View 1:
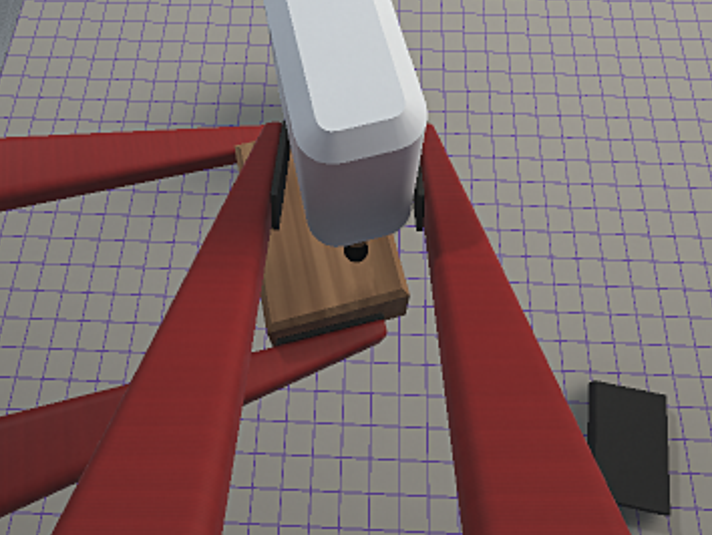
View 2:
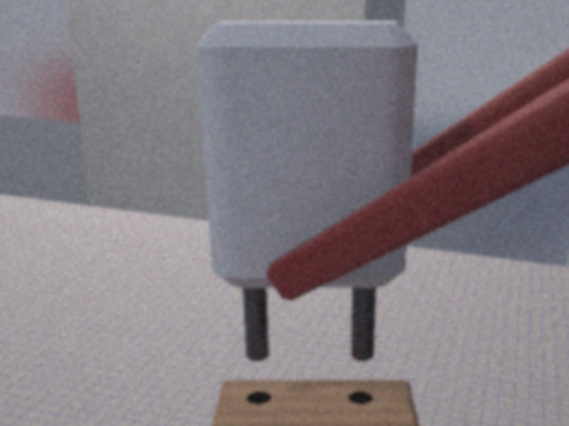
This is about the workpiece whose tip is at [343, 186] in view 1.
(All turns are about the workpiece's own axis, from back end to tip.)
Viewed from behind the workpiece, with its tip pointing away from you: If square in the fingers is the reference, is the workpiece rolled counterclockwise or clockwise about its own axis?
counterclockwise

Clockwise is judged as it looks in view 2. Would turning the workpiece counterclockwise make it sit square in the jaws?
no

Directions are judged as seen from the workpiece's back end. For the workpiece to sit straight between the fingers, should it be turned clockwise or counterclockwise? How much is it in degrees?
14° clockwise

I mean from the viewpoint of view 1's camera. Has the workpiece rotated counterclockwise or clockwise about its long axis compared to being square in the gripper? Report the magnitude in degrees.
14° counterclockwise

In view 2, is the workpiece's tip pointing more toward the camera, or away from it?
away
